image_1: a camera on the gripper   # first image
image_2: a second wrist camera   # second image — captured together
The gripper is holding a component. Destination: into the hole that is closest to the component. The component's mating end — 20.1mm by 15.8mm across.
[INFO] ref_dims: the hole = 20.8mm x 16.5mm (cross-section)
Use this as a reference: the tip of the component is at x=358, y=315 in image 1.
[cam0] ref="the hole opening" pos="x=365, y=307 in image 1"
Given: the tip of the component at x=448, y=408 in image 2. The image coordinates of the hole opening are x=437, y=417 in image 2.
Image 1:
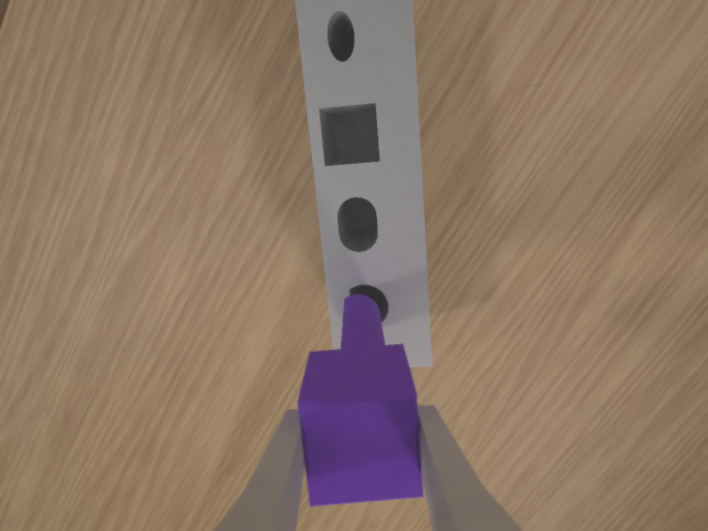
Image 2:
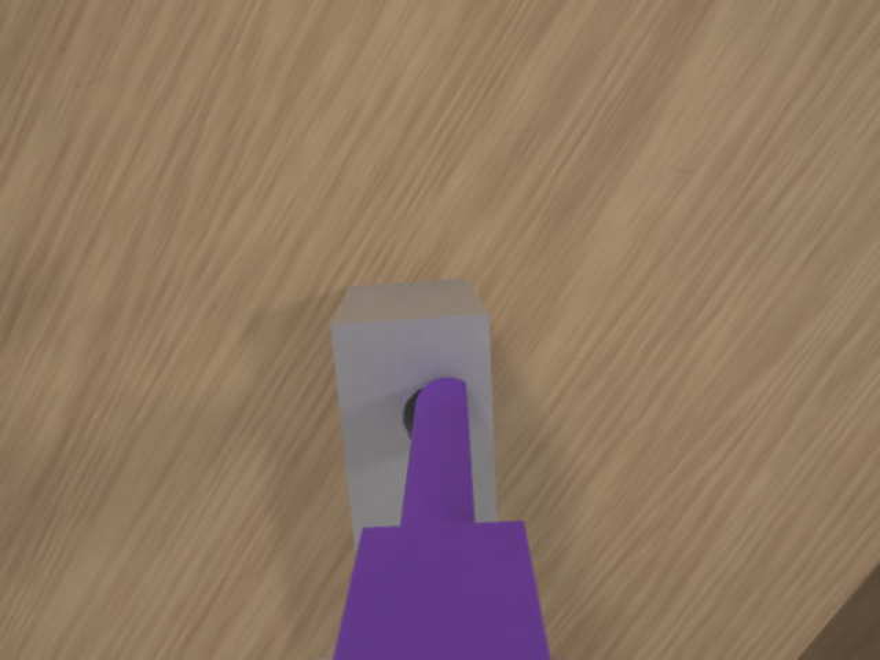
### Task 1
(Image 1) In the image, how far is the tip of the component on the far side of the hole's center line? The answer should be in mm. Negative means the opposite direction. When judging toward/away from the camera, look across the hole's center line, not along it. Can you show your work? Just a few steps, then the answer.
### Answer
Image 1: tip at x=358, y=315, hole at x=365, y=307
Image 2: tip at x=448, y=408, hole at x=437, y=417
Let g be the gap along the axis, d the offset away from image 1's camera, and s the offset to the right in image 1
s ≈ -2.5 mm
In image 1 it looks 4.2 mm out along the axis: 0.35 g + 0.94 d + 0.02 s = 4.2
In image 2 it looks -2.4 mm out along the axis: 0.4 g - 0.87 d - 0.3 s = -2.4
Solving: g = 1.1 mm, d = 4.1 mm
Answer: 4.1
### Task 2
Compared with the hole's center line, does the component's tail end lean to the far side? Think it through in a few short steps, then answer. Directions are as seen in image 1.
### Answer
If it were straight, the component would be seen about 21° from end-on
It's seen about 18° from end-on
Its tail end leans 21 - 18 = 3° to the near side, so its tip points to the far side
Answer: no
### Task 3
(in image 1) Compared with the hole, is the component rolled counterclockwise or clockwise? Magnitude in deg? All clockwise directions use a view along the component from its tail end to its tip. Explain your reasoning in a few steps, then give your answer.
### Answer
Across its tip, its midline runs from x=341, y=316 to x=375, y=313
Matched to the hole, that would run from x=341, y=316 to x=375, y=313
So it's rolled about 0°
Answer: 0°
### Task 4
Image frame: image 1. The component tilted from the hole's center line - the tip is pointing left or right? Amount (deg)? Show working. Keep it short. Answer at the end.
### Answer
Tip at x=358, y=315
50 mm back along its center line: x=359, y=357
If it were straight, that would be at x=348, y=365
The difference has a component of 9.5 px right
At about 2.79 px/mm, that's 9.5 / 2.79 = 3.4 mm
Its tail end leans asin(3.4 / 50) = 4° that way, so its tip points left
Answer: 4° left
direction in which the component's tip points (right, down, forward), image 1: [-0.01, -0.19, 0.98]
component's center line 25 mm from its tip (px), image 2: x=448, y=449
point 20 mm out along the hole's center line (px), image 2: x=442, y=446
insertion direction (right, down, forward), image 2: [-0.08, -0.25, 0.97]
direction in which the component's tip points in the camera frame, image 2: [0.00, -0.30, 0.95]
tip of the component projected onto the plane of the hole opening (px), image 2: x=448, y=406
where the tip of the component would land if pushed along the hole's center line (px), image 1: x=358, y=314
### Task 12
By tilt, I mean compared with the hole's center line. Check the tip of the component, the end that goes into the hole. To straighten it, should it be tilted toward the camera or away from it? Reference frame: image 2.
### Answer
Away from it
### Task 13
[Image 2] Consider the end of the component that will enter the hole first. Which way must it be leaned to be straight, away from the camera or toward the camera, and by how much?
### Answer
Away from the camera, 2°
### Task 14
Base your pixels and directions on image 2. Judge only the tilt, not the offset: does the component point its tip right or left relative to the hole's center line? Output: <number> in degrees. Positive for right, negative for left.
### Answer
5
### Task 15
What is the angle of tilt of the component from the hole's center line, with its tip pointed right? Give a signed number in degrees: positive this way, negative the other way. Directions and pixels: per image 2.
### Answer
5
